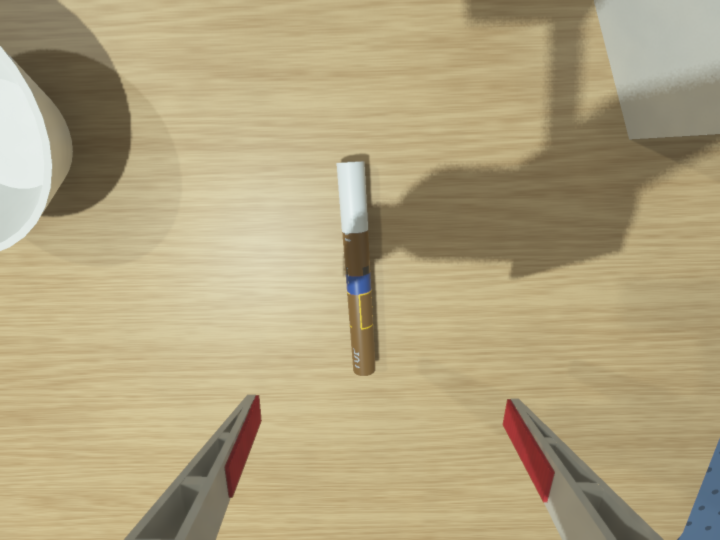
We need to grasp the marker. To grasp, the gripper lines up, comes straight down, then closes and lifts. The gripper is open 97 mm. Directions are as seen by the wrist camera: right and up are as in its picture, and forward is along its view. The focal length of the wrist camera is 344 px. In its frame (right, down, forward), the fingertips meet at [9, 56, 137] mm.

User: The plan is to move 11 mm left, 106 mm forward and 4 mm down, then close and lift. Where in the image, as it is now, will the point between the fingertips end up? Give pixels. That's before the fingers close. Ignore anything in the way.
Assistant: [357, 353]

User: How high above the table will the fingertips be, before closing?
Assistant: 5 mm

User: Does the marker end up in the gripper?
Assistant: Yes

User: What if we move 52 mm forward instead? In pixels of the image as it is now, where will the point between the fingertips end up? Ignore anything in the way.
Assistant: [376, 371]

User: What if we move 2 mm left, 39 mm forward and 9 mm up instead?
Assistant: [374, 361]

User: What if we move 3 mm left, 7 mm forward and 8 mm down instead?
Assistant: [374, 420]

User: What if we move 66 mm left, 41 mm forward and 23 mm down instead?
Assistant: [249, 423]

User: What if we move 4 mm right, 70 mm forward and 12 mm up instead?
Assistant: [381, 342]

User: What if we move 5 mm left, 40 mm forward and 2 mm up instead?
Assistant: [368, 374]

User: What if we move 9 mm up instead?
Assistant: [382, 386]
